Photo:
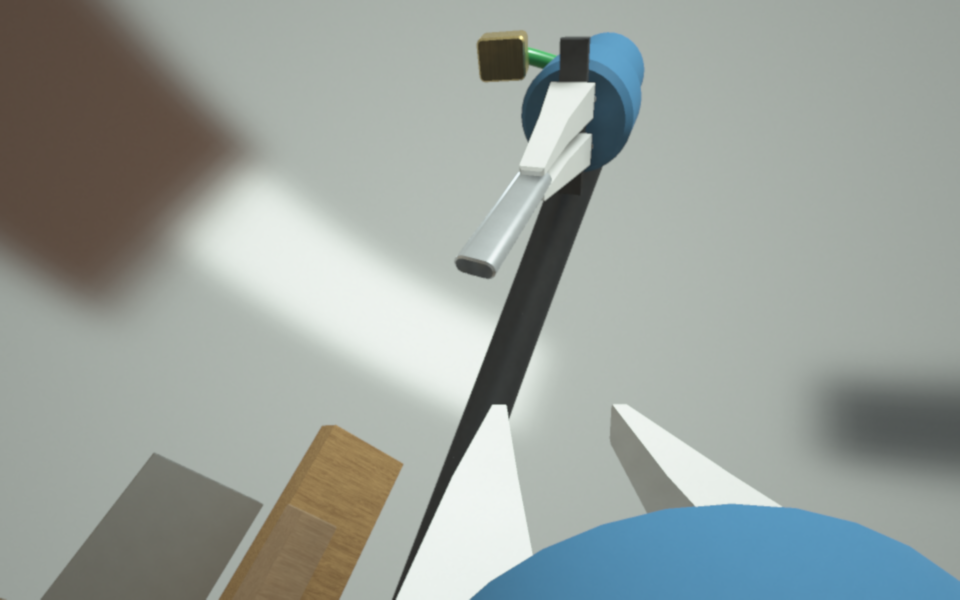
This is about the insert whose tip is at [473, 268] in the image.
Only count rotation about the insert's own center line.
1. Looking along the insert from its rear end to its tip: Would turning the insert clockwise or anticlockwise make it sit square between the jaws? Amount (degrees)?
6° clockwise

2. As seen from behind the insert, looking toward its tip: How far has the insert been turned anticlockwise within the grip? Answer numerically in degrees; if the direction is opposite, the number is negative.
6
